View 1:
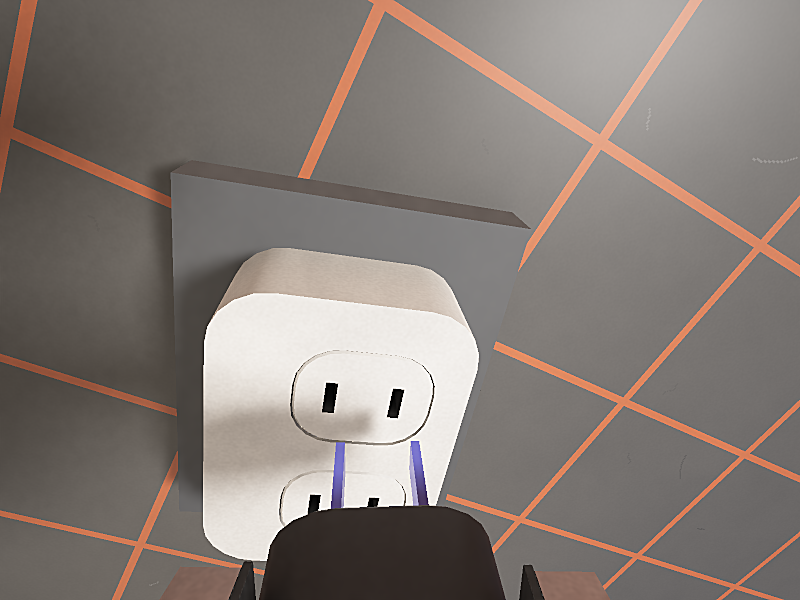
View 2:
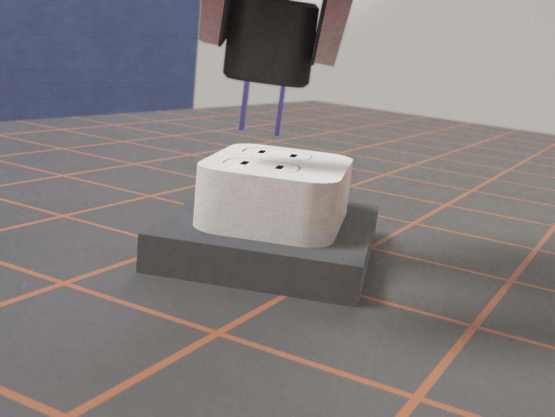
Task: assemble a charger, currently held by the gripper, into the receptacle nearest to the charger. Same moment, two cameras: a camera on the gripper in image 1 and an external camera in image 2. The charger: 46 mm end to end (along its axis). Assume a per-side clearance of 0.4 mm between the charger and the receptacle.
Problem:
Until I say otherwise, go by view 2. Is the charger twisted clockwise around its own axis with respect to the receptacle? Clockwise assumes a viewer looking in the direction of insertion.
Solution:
No
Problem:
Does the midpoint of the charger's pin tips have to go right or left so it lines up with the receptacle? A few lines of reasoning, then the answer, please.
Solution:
Tip at [259, 132], receptacle at [262, 165]
Gap along the axis ≈ 11.0 mm
Pushed straight in, it lands at [256, 163]
Its miss has a component of 5.8 px left
Scale that way ≈ 2.8 px/mm
Offset = 5.8 / 2.8 = 2.1 mm
Answer: Right
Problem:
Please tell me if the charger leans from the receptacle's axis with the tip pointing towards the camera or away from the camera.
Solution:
Away
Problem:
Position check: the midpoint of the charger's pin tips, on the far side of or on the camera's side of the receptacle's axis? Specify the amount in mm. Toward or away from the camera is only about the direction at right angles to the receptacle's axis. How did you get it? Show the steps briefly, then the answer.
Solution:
View 2: tip at [259, 132], receptacle at [262, 165]
View 1: tip at [377, 454], receptacle at [363, 400]
Let g be the gap along the axis, d the offset away from view 2's camera, and s the offset to the right in view 2
s ≈ -2.1 mm
In view 2 it looks 11.4 mm out along the axis: 0.98 g + 0.17 d = 11.4
In view 1 it looks 9.2 mm out along the axis: 0.62 g + 0.78 d + 0.01 s = 9.2
Solving: g = 11.1 mm, d = 3.0 mm
Answer: 3.0 mm to the far side
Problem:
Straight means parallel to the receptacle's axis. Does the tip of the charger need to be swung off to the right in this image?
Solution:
Yes.
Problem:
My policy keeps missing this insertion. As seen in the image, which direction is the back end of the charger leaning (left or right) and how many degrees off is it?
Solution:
Right, 2 degrees
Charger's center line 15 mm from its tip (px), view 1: [380, 528]
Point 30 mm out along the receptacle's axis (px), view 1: [369, 542]
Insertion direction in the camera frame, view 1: [-0.10, -0.44, 0.89]
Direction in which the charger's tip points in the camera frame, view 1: [-0.07, -0.42, 0.90]
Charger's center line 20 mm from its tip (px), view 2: [266, 75]
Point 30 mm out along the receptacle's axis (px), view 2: [270, 79]
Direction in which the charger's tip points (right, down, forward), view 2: [-0.13, 0.96, 0.26]
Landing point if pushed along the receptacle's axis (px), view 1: [374, 412]
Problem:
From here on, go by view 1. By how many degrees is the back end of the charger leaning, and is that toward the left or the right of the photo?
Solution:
2°, toward the left.
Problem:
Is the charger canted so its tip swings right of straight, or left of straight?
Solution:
Right
